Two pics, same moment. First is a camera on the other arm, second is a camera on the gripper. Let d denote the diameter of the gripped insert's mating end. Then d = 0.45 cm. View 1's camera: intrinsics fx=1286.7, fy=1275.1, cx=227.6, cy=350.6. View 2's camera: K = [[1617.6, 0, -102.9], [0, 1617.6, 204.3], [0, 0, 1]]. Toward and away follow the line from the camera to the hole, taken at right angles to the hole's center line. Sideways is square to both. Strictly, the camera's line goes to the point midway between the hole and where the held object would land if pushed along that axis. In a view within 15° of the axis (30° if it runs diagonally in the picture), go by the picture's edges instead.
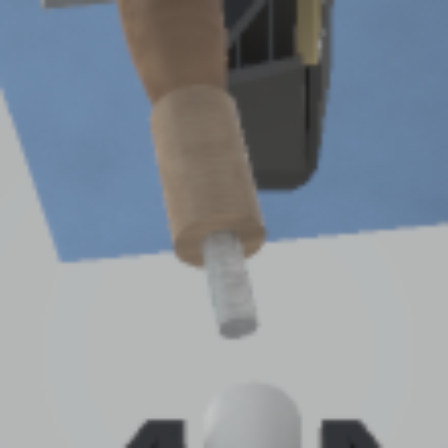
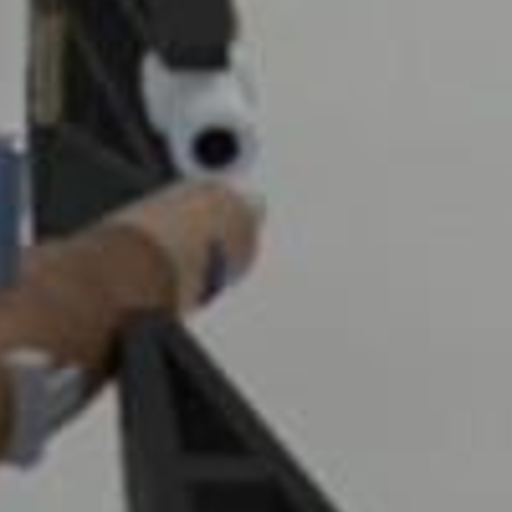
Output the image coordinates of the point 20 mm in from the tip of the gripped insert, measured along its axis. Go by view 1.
(207, 183)
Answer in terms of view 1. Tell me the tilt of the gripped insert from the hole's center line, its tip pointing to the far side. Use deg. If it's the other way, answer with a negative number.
27.8
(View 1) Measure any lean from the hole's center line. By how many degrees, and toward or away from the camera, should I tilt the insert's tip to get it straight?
27.8 degrees, toward the camera.
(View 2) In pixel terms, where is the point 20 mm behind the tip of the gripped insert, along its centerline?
(167, 256)
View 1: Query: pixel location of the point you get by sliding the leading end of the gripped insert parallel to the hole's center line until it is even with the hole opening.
(236, 425)
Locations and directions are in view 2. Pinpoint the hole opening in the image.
(215, 147)
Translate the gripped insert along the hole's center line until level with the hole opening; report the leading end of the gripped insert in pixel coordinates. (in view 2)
(220, 134)
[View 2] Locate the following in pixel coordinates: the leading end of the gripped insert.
(245, 209)
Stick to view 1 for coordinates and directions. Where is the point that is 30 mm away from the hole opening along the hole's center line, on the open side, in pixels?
(252, 275)
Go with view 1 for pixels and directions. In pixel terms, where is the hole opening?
(253, 421)
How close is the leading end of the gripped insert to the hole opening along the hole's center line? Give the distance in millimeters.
18.6 mm
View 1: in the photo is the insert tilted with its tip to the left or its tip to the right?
right
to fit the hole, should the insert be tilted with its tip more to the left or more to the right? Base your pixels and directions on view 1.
left
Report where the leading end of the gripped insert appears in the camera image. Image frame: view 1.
(238, 328)
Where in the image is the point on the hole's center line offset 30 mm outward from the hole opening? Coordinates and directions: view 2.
(256, 279)
